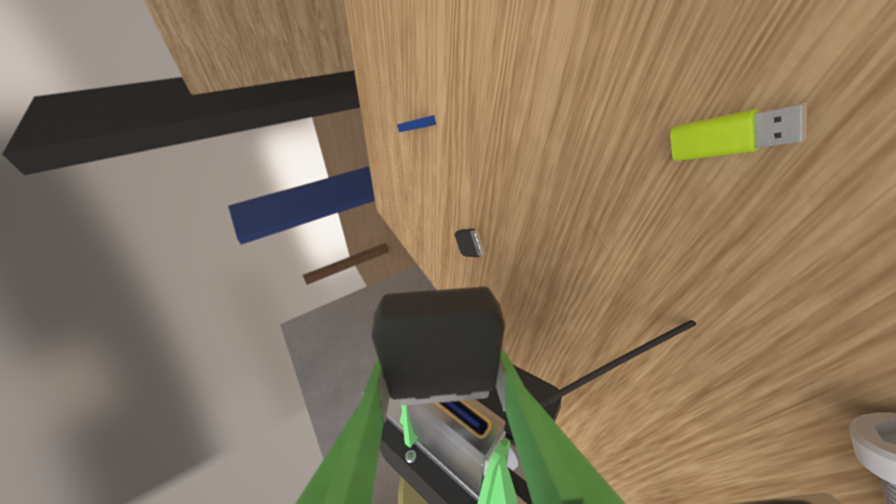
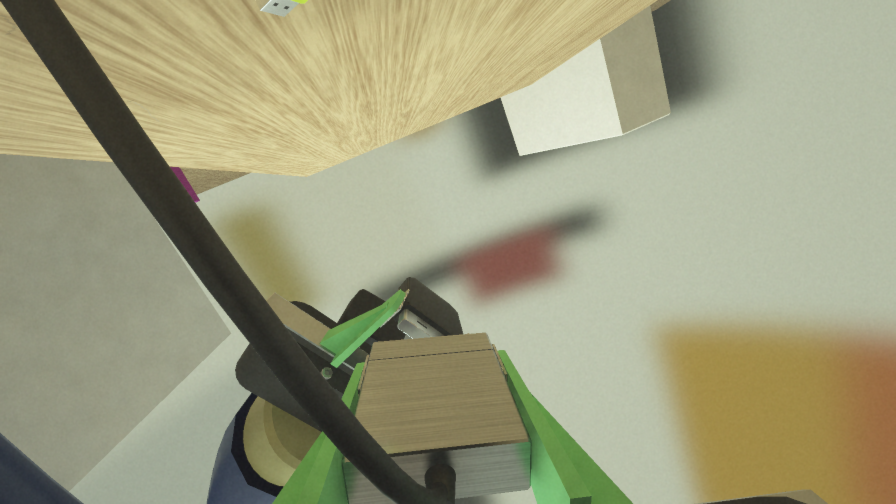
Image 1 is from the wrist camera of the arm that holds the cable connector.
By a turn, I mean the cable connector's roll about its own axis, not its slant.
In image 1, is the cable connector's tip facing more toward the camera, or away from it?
away
